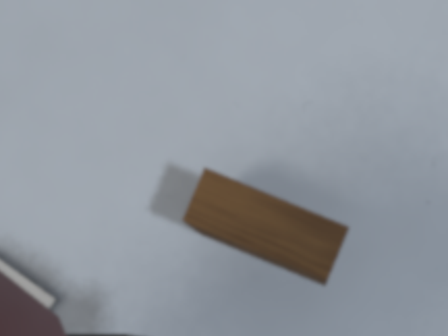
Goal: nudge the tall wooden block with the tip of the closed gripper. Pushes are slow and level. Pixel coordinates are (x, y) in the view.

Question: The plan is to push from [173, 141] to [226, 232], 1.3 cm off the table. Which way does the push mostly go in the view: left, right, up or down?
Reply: down

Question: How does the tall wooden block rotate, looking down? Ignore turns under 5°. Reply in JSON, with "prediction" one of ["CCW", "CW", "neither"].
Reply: {"prediction": "CCW"}
